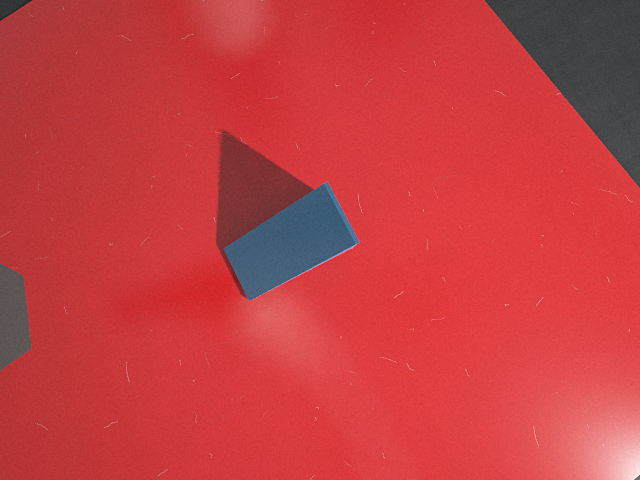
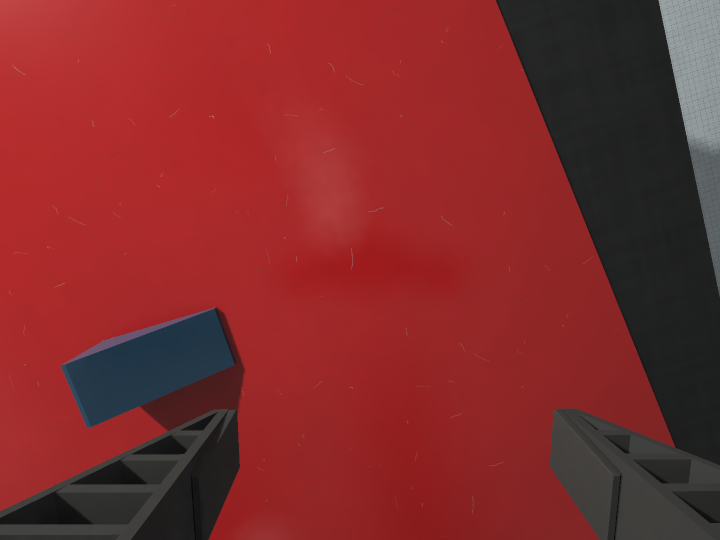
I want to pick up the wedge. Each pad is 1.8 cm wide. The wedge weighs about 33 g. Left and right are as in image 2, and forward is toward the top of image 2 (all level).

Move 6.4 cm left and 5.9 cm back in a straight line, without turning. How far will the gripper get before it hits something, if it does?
All the way
